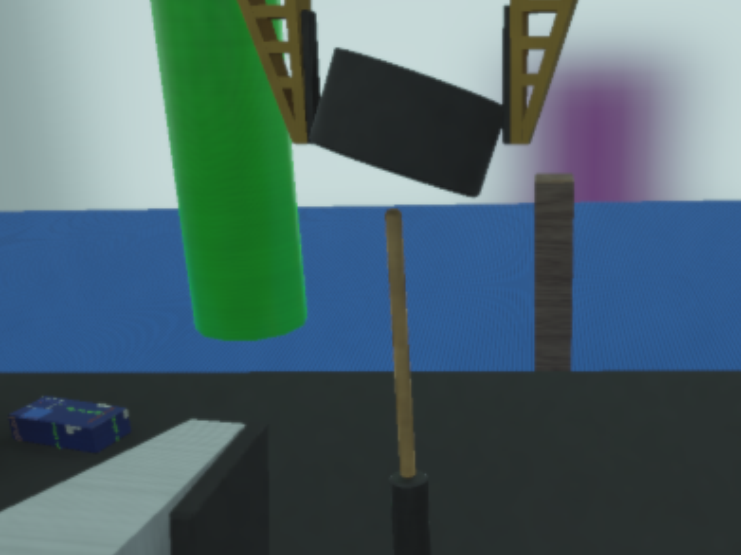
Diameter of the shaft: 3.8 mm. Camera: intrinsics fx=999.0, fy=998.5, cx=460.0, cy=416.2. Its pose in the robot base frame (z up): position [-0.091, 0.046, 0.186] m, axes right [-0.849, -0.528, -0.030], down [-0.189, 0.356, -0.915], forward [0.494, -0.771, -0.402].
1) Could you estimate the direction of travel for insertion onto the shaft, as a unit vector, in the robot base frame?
[0.00, 0.00, -1.00]
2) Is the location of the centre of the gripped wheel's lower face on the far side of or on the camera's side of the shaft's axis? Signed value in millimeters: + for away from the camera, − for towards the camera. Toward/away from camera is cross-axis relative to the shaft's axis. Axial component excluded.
2.8
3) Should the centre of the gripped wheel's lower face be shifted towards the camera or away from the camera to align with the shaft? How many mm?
towards, 2.8 mm
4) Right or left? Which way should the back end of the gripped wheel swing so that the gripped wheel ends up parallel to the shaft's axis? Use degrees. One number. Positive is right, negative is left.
-21
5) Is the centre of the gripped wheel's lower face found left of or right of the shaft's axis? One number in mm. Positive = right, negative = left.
0.8
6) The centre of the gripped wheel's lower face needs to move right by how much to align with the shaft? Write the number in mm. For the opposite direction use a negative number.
-0.8
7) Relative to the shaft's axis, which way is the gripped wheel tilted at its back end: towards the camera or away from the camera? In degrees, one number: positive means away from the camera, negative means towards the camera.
7
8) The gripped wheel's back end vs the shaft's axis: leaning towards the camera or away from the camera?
away
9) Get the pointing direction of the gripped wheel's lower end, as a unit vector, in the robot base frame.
[0.21, 0.30, -0.93]
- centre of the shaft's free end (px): [393, 209]
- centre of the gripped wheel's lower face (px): [394, 170]
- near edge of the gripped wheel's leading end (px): [398, 175]
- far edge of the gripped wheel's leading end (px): [390, 165]
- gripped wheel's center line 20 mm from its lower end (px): [422, 79]
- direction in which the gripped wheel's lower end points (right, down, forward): [-0.31, 0.92, 0.24]
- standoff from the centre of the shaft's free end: 7.9 mm
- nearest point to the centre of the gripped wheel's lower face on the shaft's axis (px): [391, 172]
